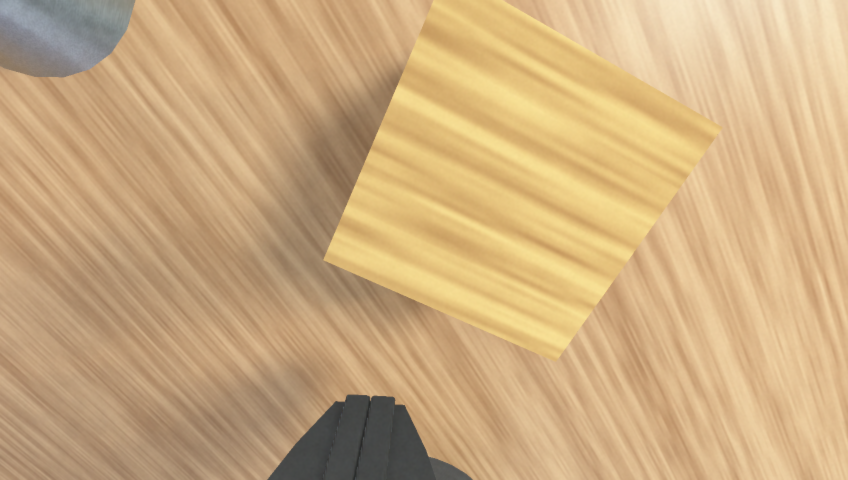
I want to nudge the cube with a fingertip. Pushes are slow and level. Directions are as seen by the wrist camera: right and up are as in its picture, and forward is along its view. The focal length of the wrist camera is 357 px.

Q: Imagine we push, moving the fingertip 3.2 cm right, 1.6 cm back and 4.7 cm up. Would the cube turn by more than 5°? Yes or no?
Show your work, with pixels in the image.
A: The push goes from (370, 423) to (506, 242).
In the image, it goes mostly up.
The center of mass is at (487, 177). Projected to the push's height, it's at (500, 189).
The push's line passes right of the center of mass.
Pushing up, right of the center of mass, turns it counterclockwise.
Answer: Yes

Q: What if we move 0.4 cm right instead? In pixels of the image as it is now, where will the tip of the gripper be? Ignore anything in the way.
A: (386, 423)

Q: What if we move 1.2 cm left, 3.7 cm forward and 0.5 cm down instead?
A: (352, 386)
